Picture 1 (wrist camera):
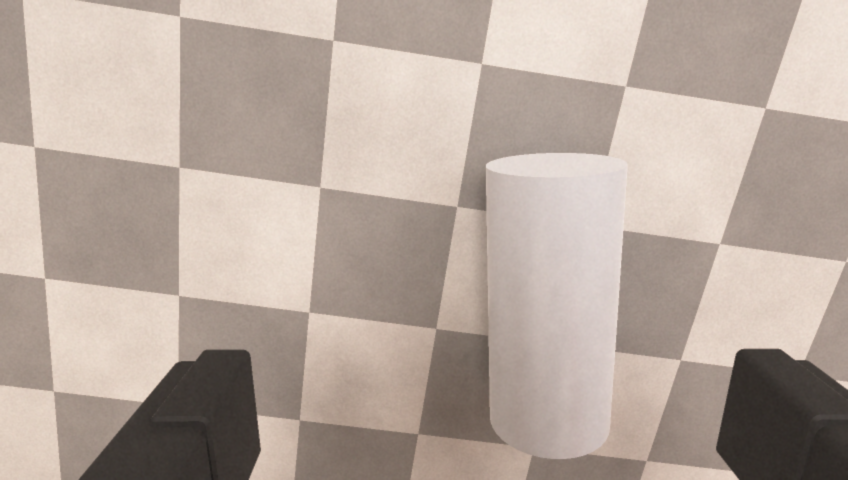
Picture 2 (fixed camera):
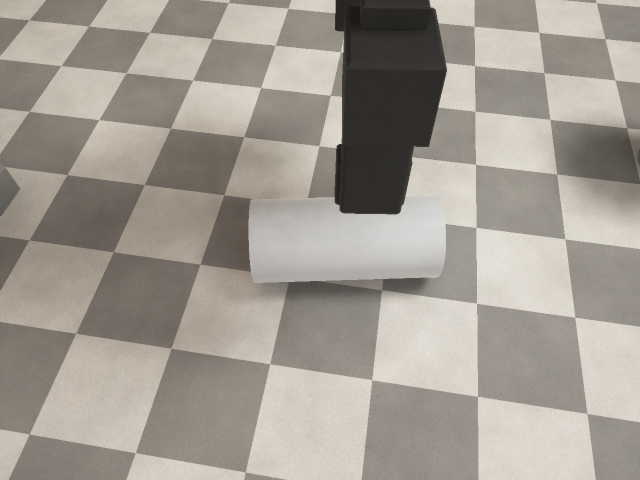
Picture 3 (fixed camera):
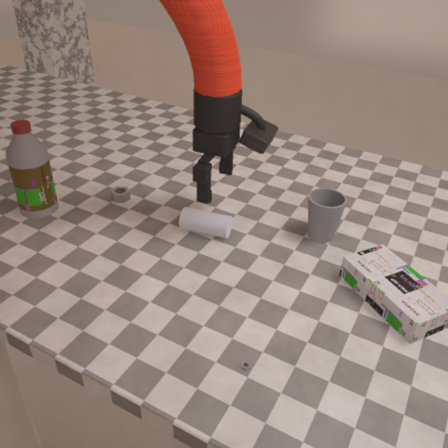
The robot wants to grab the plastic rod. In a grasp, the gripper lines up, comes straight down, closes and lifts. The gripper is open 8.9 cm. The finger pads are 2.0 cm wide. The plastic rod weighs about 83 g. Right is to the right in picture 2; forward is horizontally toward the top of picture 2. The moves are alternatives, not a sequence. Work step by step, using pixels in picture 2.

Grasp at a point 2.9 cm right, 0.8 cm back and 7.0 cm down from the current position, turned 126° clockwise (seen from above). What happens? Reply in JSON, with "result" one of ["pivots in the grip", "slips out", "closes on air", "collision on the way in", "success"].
Open fingertips: (340, 181) and (496, 268)
Their height above the table: 0.7 cm
Way in: clear.
The fingers overlap it by 3.1 cm from their tips.
They meet a corner or a slope.
That's too steep for friction to hold.
Answer: {"result": "slips out"}

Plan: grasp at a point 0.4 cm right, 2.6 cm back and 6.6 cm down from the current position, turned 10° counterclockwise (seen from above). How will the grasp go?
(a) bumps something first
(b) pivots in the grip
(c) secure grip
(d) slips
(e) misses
Open fingertips: (346, 177) and (387, 335)
Their height above the table: 1.1 cm
Way in: clear.
The fingers overlap it by 2.6 cm from their tips.
Width at the pads: 3.9 cm
Once gripped, the pads press on it about 5° from head-on.
Weight: about 83 g
Center of mass: (344, 238), 1.0 cm horizontally from the middle of where it's gripped
The pads can hold that.
Answer: c

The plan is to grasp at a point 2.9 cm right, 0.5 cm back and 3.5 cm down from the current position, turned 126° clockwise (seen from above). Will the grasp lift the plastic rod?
Open fingertips: (342, 127) and (517, 217)
Their height above the table: 4.2 cm
Way in: clear.
Between the pads: nothing. They close 0.5 cm short of it.
Answer: No.

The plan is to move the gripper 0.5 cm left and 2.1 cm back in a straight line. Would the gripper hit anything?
Path of the gripper's tip: (364, 99) to (352, 138)
Height above the table: 7.7 cm to 7.7 cm
Nothing is in the way.
Answer: No.

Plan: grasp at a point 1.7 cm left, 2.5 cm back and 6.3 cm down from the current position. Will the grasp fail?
Open fingertips: (319, 331) and (322, 171)
Their height above the table: 1.4 cm
Way in: clear.
The fingers overlap it by 2.4 cm from their tips.
Width at the pads: 3.7 cm
Once gripped, the pads press on it head-on.
Weight: about 83 g
Center of mass: (344, 238), 1.1 cm horizontally from the middle of where it's gripped
The pads can hold that.
Answer: No.

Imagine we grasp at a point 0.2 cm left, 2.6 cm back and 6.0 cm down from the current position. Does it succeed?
Open fingertips: (354, 329) and (350, 168)
Their height above the table: 1.7 cm
Way in: clear.
The fingers overlap it by 2.0 cm from their tips.
Width at the pads: 3.8 cm
Once gripped, the pads press on it head-on.
Weight: about 83 g
Center of mass: (344, 238), 0.4 cm horizontally from the middle of where it's gripped
The pads can hold that.
Answer: Yes

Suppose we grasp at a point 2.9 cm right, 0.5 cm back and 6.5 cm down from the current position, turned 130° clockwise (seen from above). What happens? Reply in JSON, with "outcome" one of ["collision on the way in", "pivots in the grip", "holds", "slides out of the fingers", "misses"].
Open fingertips: (344, 167) and (494, 263)
Their height above the table: 1.2 cm
Way in: clear.
The fingers overlap it by 2.6 cm from their tips.
They meet a corner or a slope.
That's too steep for friction to hold.
Answer: {"outcome": "slides out of the fingers"}

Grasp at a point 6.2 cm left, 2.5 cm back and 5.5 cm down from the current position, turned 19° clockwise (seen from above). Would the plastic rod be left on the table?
Open fingertips: (172, 316) and (261, 164)
Their height above the table: 2.2 cm
Way in: clear.
The fingers overlap it by 1.1 cm from their tips.
They only catch its edge, so the first finger pushes it aside.
Answer: Yes.
